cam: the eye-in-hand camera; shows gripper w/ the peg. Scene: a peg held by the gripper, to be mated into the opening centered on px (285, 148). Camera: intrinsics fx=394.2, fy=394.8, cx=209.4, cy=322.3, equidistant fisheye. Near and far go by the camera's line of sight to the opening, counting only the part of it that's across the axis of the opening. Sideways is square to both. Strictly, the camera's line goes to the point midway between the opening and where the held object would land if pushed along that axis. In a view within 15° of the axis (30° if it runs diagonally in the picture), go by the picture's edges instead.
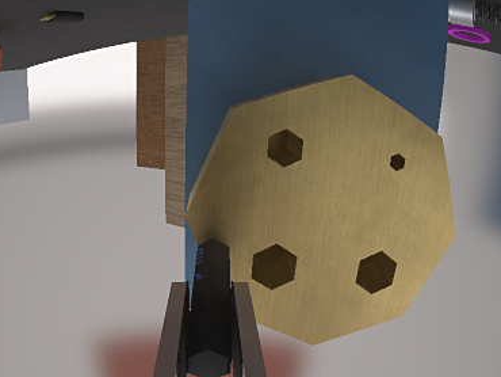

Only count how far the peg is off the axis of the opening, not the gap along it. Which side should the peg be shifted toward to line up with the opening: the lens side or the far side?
the lens side
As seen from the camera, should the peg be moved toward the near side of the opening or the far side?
near
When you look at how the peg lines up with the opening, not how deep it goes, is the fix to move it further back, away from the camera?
No
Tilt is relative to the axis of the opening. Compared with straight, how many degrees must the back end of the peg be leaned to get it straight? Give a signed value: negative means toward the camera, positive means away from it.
-6°
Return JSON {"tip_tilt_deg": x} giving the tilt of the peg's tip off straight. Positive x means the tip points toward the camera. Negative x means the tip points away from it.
{"tip_tilt_deg": 6}
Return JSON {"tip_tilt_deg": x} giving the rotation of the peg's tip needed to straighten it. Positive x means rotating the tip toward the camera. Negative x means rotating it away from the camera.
{"tip_tilt_deg": -6}
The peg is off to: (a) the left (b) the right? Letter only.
a
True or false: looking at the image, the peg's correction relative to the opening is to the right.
True
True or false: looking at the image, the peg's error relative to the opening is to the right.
False
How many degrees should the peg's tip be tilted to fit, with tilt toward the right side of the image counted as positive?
-4°
